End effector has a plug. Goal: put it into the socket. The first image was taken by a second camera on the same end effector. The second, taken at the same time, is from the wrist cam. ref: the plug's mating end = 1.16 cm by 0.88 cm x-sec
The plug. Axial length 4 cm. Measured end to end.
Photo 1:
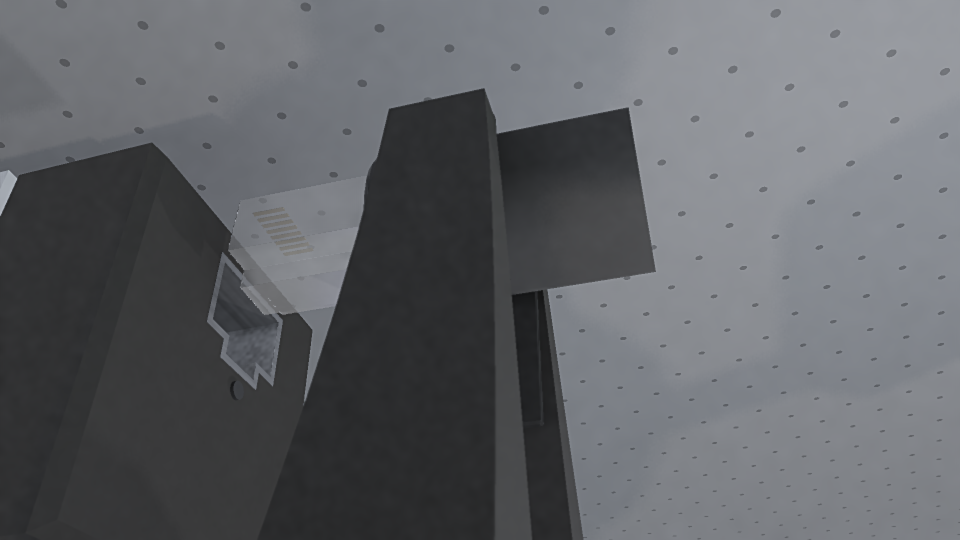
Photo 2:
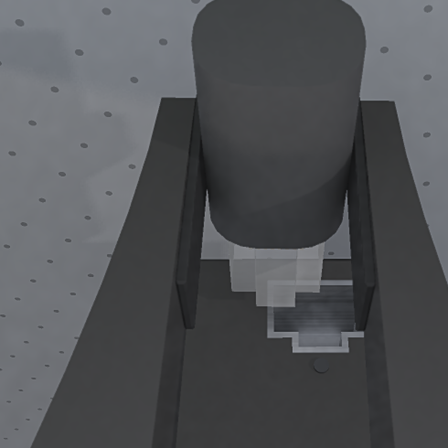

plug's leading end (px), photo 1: (259, 259)
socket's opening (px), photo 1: (248, 321)
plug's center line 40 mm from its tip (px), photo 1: (637, 191)
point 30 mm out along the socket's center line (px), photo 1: (511, 271)
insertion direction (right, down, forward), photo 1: [-0.96, 0.18, 0.20]
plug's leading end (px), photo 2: (275, 271)
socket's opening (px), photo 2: (318, 308)
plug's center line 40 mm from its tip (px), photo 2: (278, 38)
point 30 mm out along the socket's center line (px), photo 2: (332, 160)
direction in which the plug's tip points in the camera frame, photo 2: [-0.02, 0.61, 0.79]
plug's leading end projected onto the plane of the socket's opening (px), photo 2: (275, 287)
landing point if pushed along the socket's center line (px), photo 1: (225, 266)
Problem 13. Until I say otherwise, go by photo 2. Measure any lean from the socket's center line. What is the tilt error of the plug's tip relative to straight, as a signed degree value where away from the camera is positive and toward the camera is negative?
+2°
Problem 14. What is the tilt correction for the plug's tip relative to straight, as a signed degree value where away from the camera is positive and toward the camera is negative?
-2°
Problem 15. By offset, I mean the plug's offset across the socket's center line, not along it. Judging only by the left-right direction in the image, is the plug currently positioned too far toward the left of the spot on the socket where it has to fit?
Yes
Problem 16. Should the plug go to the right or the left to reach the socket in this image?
The right
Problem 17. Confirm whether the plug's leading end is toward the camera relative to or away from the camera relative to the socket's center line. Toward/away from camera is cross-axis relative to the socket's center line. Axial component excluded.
away
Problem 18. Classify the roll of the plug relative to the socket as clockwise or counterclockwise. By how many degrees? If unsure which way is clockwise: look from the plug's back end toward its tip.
clockwise, 1°
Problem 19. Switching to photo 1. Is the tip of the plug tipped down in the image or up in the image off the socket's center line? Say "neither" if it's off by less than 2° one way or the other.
neither
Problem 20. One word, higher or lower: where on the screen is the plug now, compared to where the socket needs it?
higher
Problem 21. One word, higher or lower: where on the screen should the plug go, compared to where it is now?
lower
